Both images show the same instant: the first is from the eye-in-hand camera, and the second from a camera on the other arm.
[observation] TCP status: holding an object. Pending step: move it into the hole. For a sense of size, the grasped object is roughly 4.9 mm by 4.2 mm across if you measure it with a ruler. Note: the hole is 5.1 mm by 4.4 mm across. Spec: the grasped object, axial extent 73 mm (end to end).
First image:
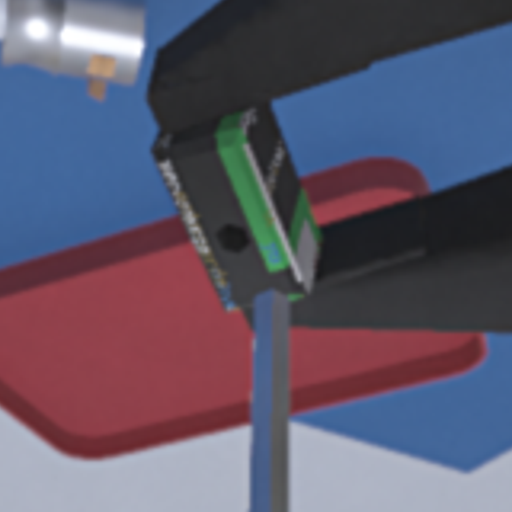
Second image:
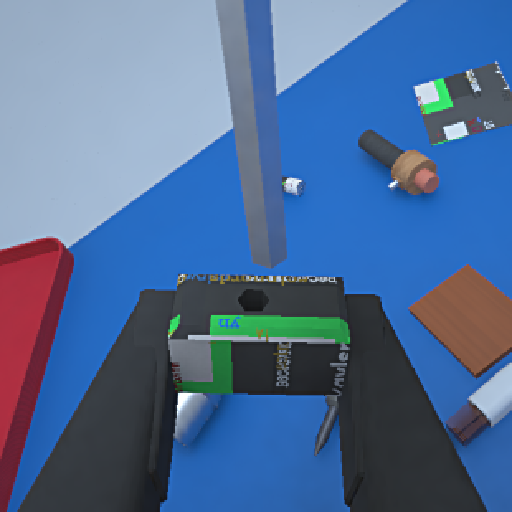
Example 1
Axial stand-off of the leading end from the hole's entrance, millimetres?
20.5 mm

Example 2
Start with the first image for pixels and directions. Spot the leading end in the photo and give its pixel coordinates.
[271, 303]

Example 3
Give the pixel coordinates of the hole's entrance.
[233, 238]

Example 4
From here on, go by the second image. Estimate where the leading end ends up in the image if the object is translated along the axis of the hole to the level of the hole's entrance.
[265, 354]

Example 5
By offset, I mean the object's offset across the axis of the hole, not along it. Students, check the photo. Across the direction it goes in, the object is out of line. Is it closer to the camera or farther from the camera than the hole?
Closer

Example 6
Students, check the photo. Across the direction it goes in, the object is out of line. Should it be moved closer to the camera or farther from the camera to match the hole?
Farther

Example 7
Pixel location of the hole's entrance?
[253, 300]

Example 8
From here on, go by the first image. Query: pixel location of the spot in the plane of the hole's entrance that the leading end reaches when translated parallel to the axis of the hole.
[296, 211]

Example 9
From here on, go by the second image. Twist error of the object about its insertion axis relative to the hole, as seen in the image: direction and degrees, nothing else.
clockwise 23°

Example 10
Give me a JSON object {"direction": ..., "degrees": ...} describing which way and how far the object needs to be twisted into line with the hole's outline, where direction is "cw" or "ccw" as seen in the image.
{"direction": "ccw", "degrees": 23}

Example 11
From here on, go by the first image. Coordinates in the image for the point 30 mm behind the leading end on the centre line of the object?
[269, 484]

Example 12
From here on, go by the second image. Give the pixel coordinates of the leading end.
[269, 254]

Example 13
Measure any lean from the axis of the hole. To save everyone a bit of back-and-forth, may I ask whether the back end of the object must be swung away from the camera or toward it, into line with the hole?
Away

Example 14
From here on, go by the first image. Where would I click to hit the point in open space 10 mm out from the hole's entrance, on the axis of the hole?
[219, 281]

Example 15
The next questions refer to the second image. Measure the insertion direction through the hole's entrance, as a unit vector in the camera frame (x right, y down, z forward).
[-0.02, 0.75, 0.66]

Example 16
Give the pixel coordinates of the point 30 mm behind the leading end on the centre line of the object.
[246, 35]

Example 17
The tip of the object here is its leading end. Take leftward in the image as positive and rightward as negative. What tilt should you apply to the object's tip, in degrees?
5°

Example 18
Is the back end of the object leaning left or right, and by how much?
Left, 5°

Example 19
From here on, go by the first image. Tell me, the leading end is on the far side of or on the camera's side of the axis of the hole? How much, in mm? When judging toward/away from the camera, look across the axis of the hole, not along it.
Camera's side, 7.5 mm

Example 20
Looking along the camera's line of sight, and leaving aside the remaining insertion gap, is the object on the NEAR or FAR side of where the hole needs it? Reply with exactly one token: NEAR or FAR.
NEAR
